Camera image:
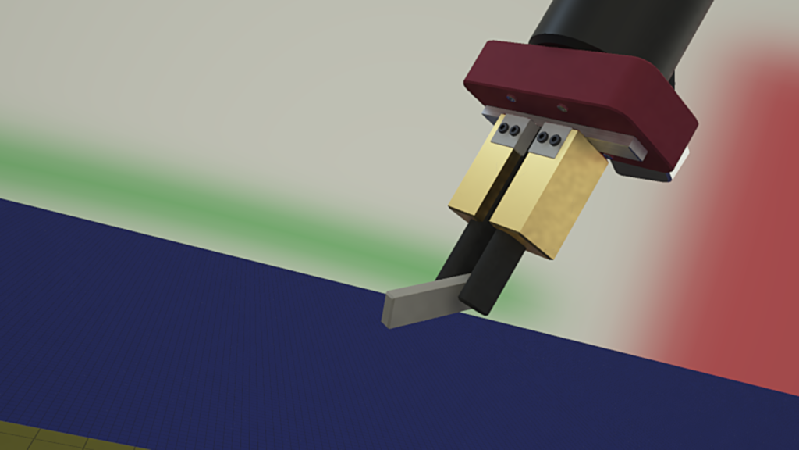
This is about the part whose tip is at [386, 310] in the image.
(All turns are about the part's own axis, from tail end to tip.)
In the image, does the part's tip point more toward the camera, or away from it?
Toward
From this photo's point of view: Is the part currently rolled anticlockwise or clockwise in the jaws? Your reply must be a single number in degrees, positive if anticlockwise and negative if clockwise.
-11
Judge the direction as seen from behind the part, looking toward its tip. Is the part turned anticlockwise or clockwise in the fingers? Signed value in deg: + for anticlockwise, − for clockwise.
11
